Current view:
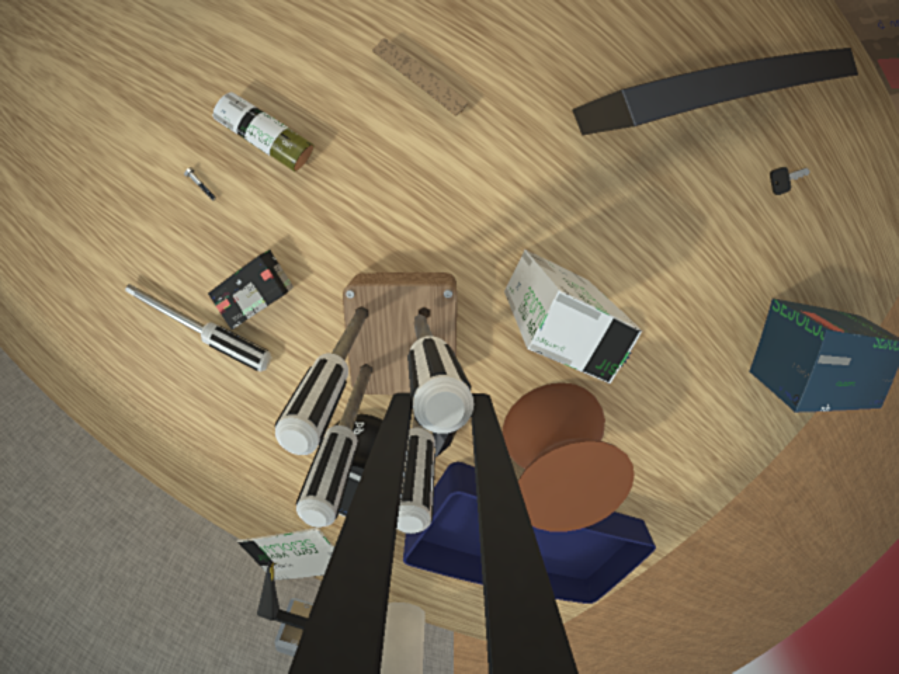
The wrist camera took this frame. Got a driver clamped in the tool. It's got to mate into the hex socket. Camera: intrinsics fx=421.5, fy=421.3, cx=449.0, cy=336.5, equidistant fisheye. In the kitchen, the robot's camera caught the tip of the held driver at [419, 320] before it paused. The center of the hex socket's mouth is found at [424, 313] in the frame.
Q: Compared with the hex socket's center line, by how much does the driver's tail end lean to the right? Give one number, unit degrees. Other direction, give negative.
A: +5
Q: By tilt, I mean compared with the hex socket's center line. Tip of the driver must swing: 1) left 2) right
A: 2
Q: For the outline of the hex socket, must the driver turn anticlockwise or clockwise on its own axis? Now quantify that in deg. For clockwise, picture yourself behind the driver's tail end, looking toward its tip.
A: Unclear from this view: probably between 17 degrees clockwise and 11 degrees anticlockwise. I'd look again from closer, or from another side.
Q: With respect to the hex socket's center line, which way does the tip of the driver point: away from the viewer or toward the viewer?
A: Away
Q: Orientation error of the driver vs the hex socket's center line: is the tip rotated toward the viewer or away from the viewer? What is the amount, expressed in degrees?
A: Away, 12 degrees
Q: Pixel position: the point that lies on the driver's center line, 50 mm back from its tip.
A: [424, 338]
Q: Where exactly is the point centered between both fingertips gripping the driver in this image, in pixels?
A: [441, 398]
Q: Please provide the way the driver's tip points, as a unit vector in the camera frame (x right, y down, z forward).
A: [-0.12, -0.21, 0.97]
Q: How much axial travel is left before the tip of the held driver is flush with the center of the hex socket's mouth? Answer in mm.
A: 12.0 mm
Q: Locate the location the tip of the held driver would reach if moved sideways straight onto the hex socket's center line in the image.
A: [423, 320]
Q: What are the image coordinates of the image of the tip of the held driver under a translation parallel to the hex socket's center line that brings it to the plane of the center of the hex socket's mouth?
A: [421, 313]
